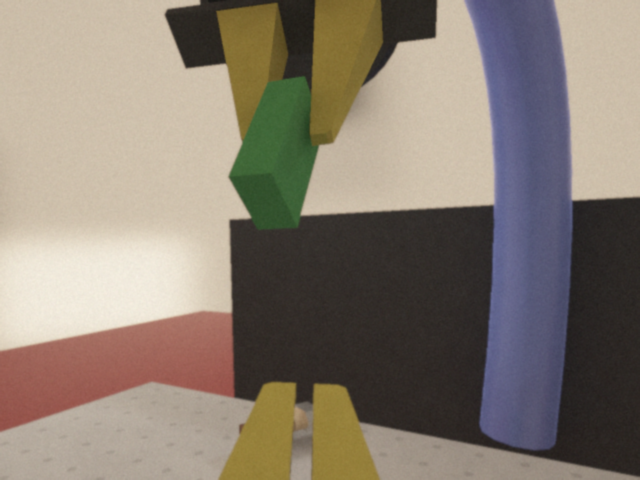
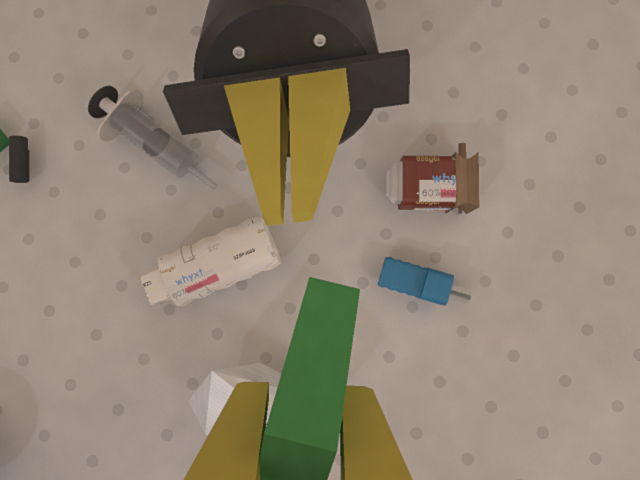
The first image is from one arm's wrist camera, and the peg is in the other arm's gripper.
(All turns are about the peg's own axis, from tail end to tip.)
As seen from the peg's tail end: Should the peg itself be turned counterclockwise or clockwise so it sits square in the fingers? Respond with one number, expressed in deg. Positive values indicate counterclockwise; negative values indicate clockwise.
+7
